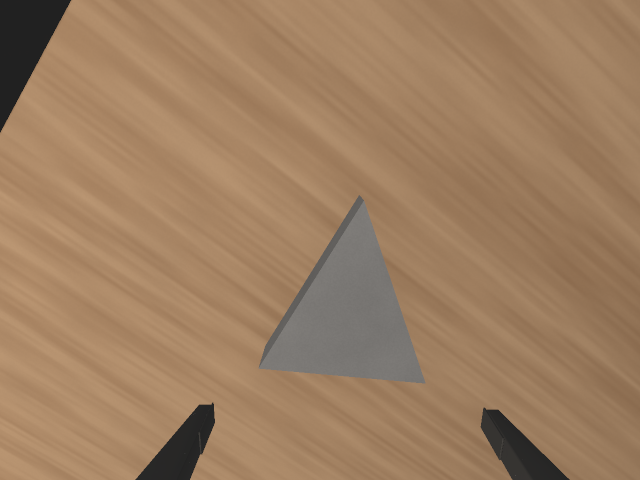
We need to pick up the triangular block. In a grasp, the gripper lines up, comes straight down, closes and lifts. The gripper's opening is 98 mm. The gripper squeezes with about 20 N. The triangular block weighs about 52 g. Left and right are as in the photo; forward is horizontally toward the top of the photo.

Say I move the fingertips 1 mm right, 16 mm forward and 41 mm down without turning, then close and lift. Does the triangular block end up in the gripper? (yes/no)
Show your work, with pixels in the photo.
Open fingertips: [240, 321] and [449, 324]
Their height above the table: 7 mm
Way in: clear.
The fingers overlap it by 13 mm from their tips.
Width at the pads: 60 mm
Once gripped, the pads press on it about 25° from head-on.
Weight: about 52 g
Center of mass: [347, 312], 7 mm horizontally from the middle of where it's gripped
The pads can hold that.
Answer: yes

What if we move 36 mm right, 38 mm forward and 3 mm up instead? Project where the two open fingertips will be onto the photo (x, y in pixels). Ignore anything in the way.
[310, 321] and [606, 326]
